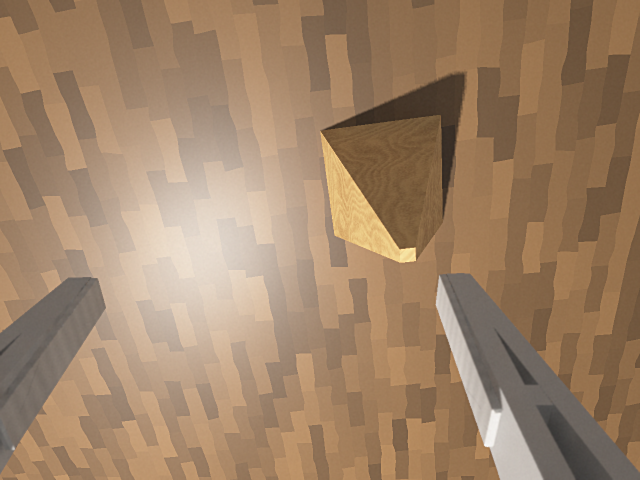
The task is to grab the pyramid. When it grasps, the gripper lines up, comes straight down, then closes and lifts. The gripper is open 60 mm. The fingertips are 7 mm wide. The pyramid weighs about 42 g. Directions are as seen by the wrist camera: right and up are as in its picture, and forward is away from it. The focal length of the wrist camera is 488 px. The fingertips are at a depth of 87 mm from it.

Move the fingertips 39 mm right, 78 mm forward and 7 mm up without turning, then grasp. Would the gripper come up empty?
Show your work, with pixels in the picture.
Open fingertips: (319, 246) and (496, 244)
Their height above the table: 65 mm
Way in: clear.
The fingers overlap it by 4 mm from their tips.
Width at the pads: 7 mm
Once gripped, the pads press on it about 20° from head-on.
Weight: about 42 g
Center of mass: (389, 195), 1 mm horizontally from the middle of where it's gripped
The pads can hold that.
Answer: No.
